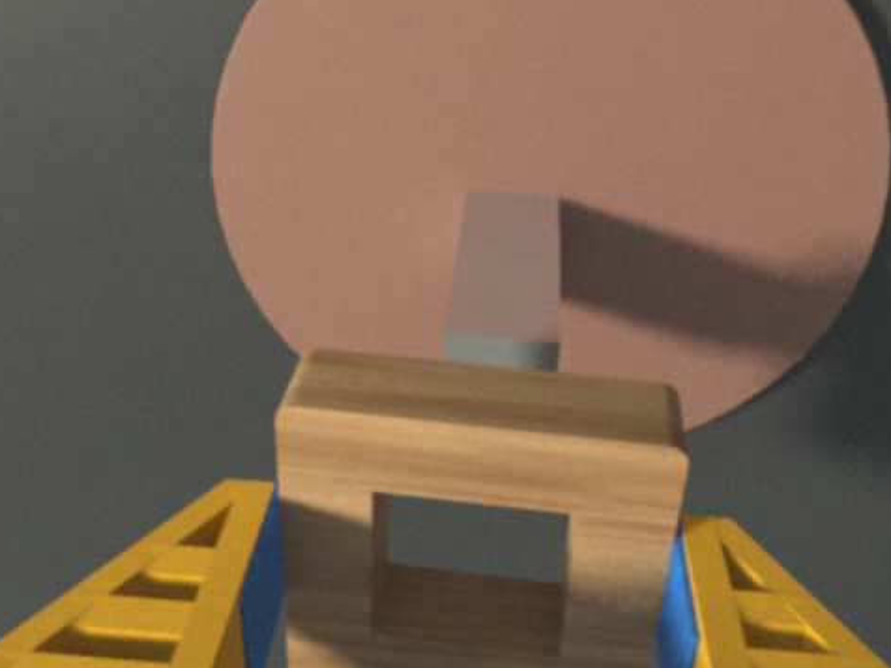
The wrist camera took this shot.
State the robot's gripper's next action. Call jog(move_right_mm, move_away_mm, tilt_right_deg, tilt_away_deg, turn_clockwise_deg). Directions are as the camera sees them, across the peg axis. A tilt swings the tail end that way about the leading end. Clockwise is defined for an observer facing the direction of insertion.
jog(1.2, -0.1, 2, 1, 0)
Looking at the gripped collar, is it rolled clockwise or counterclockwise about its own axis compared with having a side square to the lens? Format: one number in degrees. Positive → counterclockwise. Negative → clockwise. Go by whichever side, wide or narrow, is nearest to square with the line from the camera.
+2.7
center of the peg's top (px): (498, 384)
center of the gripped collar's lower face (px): (478, 507)
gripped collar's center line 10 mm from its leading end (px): (469, 575)
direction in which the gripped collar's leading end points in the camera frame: [0.12, -0.46, 0.88]
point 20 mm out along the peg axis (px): (490, 492)
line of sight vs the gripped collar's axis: 43.5°
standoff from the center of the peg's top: 22.4 mm
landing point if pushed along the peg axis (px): (489, 384)
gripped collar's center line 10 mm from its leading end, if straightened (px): (472, 577)
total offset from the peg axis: 1.2 mm
